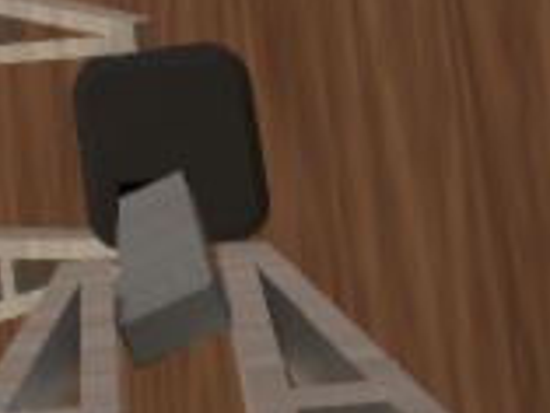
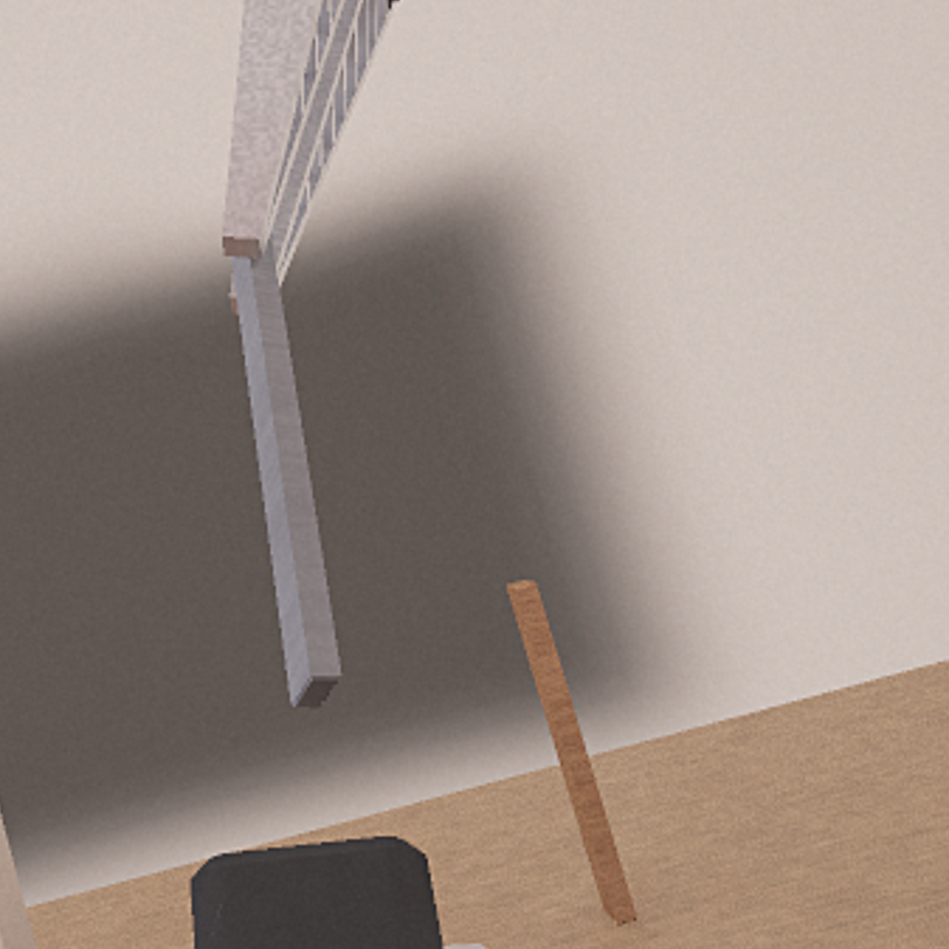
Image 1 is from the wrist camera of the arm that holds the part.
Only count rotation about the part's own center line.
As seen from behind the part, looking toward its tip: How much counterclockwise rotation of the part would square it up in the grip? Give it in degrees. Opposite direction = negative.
-17.9
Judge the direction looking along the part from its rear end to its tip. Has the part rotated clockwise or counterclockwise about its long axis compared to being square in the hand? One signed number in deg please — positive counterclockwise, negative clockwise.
17.9
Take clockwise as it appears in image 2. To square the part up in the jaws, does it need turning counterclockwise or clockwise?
counterclockwise
